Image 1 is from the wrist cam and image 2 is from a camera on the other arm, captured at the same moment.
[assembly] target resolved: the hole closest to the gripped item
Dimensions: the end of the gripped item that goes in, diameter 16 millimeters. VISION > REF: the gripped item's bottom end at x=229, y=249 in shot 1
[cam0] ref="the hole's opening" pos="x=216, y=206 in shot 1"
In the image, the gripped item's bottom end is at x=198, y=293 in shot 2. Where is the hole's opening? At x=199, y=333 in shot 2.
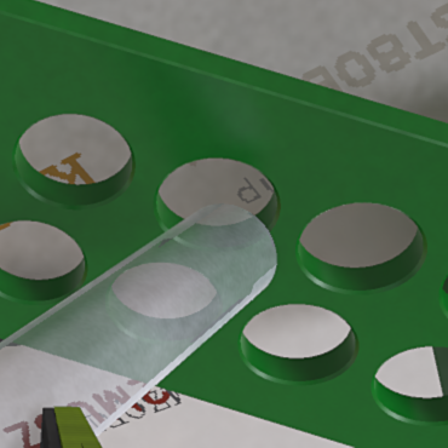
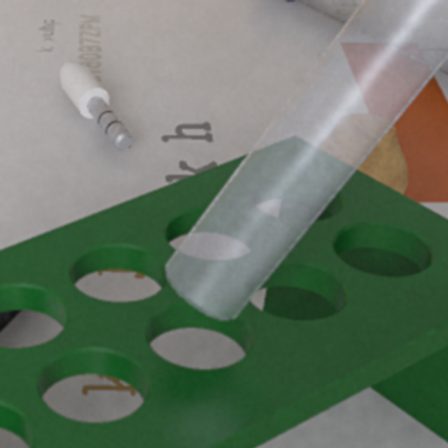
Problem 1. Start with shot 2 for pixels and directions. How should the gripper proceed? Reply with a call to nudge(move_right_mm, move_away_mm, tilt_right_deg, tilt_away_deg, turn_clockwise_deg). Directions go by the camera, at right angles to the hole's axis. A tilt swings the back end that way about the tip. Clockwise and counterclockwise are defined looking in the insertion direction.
nudge(1.0, 1.6, -29, -14, 0)
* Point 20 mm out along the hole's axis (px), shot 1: x=219, y=289
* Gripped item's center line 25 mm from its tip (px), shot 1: x=165, y=299
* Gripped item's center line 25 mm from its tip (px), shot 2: x=284, y=183
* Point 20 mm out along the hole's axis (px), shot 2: x=210, y=245
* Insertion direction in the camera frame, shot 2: [0.02, 0.74, 0.68]
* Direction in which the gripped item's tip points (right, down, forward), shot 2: [-0.51, 0.70, 0.50]
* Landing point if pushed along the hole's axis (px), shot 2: x=193, y=338
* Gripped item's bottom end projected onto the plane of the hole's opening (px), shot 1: x=227, y=207
